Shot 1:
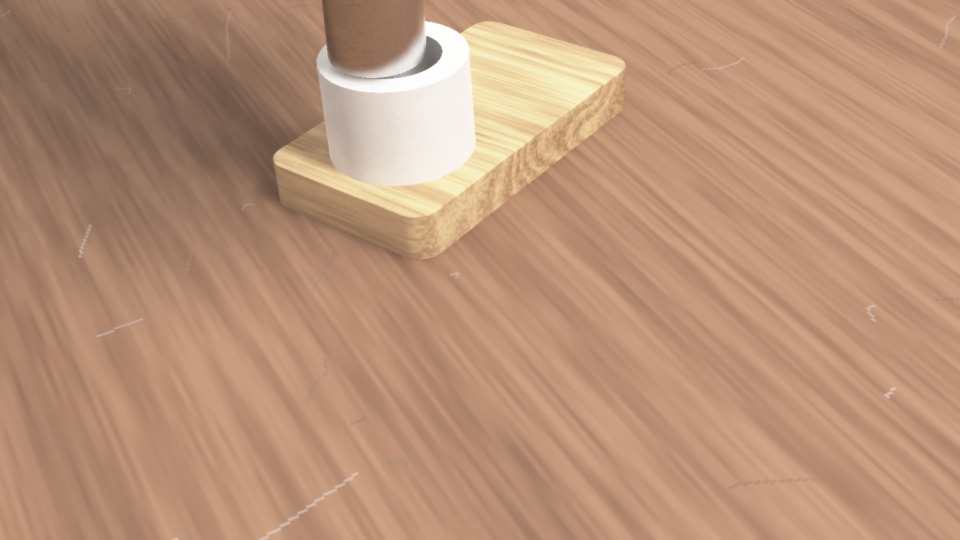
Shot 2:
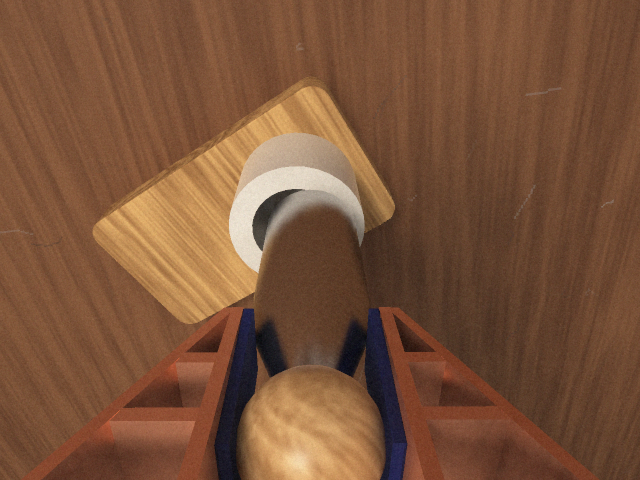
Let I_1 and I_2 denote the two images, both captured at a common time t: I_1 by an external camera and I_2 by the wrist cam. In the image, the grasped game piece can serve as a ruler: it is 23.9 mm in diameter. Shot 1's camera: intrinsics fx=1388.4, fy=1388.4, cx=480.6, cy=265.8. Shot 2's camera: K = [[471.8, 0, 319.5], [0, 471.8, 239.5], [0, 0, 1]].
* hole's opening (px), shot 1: [392, 54]
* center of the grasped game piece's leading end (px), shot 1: [377, 53]
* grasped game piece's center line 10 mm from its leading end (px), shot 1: [374, 16]
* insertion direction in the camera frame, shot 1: [0.06, 0.80, 0.59]
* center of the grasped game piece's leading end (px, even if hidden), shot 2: [311, 230]
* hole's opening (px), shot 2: [297, 229]
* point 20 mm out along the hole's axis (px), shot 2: [295, 271]
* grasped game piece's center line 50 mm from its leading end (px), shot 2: [311, 355]
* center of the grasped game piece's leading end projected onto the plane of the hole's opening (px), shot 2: [311, 227]
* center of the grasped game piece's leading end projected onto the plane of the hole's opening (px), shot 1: [377, 59]
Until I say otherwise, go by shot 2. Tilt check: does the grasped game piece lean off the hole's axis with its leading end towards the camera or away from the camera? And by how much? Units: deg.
away, 4°
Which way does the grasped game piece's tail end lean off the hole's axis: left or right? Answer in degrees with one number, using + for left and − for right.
1
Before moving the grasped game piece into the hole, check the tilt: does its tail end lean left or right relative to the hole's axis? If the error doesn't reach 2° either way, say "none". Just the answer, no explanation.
none
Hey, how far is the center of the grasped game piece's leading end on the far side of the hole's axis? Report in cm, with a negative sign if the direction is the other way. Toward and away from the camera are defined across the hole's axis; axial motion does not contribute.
-0.1
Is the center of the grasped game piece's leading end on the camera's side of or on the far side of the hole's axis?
camera's side
